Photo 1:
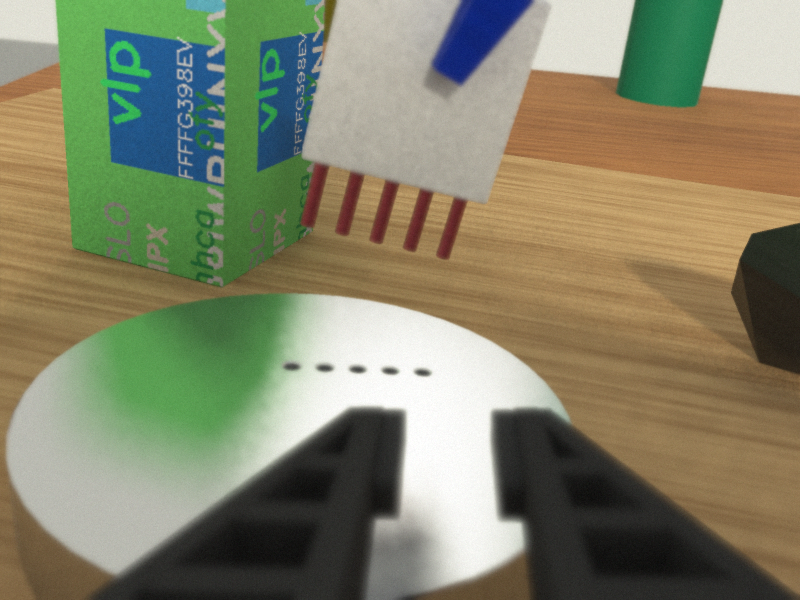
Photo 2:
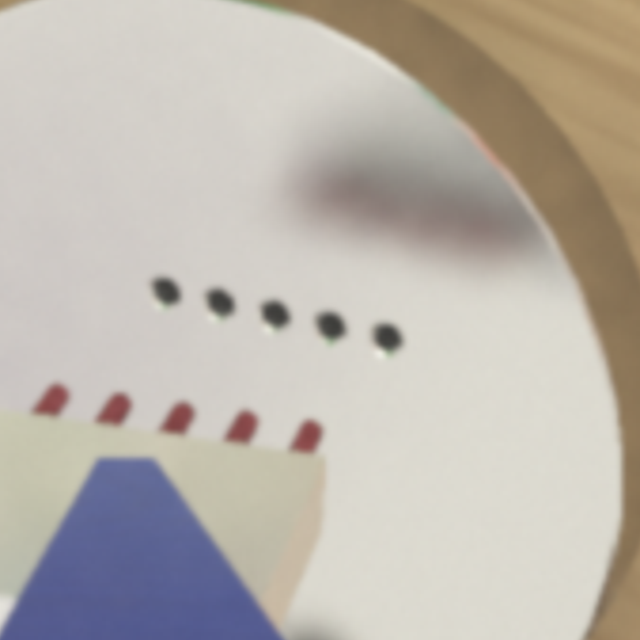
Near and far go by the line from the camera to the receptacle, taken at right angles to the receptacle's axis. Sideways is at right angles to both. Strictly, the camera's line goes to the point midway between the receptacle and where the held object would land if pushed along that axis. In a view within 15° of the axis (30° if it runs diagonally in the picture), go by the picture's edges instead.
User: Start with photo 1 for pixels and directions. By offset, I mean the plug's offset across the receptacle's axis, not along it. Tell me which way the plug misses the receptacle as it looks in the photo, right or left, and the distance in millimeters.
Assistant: Right, 1.1 millimeters
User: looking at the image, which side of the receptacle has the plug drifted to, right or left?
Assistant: right
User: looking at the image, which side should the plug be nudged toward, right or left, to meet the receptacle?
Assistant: left
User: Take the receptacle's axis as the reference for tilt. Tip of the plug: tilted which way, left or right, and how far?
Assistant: 10.1° to the left
